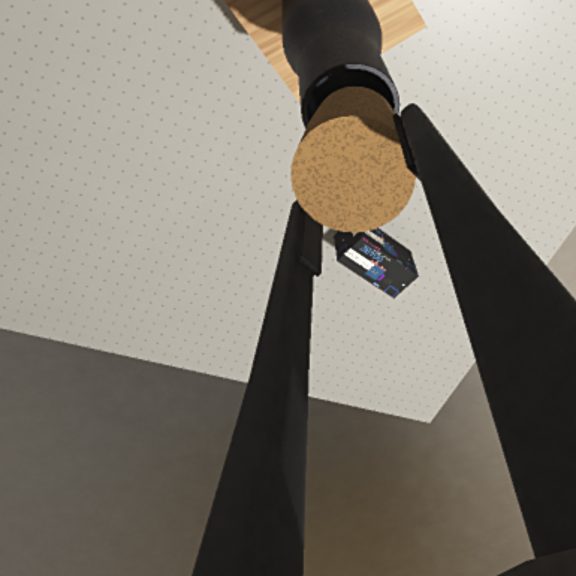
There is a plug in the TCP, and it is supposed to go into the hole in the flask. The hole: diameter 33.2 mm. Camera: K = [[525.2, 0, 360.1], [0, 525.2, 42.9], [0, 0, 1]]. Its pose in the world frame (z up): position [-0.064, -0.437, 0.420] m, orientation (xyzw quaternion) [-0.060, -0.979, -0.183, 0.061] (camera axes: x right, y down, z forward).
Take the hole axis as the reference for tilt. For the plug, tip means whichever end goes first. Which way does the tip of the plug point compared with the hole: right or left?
Right

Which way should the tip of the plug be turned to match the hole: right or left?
Left

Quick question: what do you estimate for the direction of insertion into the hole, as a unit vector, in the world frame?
[0.00, 0.00, -1.00]

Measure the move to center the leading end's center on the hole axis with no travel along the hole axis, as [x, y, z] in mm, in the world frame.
[-0.1, 0.0, 0.0]

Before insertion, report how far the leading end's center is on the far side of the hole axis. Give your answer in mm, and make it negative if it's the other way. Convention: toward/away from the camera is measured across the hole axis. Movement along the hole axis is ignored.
0

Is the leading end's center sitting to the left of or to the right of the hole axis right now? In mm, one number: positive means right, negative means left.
0

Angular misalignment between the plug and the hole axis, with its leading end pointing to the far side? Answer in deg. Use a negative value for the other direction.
11

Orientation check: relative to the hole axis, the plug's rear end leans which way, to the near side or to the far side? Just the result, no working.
Near side
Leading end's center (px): [355, 125]
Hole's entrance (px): [351, 109]
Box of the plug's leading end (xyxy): [315, 86, 395, 162]
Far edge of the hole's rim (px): [360, 145]
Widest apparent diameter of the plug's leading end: 81 px
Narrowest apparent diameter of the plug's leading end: 76 px
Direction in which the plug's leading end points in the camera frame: [0.00, -0.20, 0.98]
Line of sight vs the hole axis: 29 deg
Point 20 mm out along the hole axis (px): [358, 136]
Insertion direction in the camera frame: [-0.14, -0.35, 0.93]
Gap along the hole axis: 12 mm
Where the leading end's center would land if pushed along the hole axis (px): [351, 109]
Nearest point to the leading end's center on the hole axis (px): [355, 125]
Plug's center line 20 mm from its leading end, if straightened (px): [363, 156]
